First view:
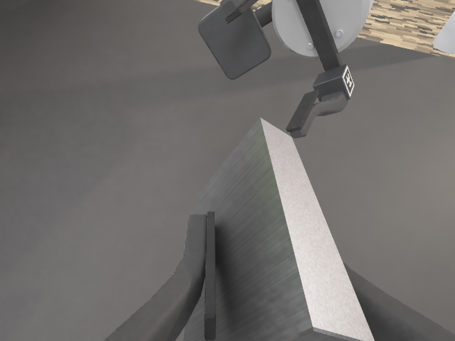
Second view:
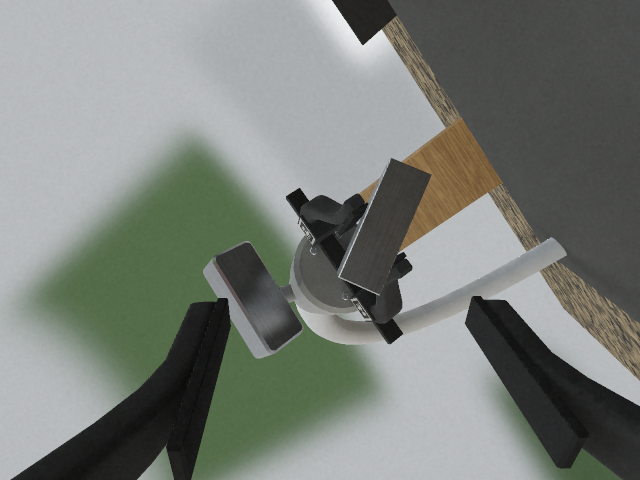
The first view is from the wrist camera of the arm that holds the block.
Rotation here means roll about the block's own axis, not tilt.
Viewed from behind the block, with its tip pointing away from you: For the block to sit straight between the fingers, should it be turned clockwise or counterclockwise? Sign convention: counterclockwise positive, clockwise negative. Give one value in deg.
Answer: 31
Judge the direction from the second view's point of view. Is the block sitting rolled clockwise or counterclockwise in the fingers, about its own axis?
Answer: counterclockwise
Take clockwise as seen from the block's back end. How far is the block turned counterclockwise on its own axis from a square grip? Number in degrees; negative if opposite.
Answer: -31
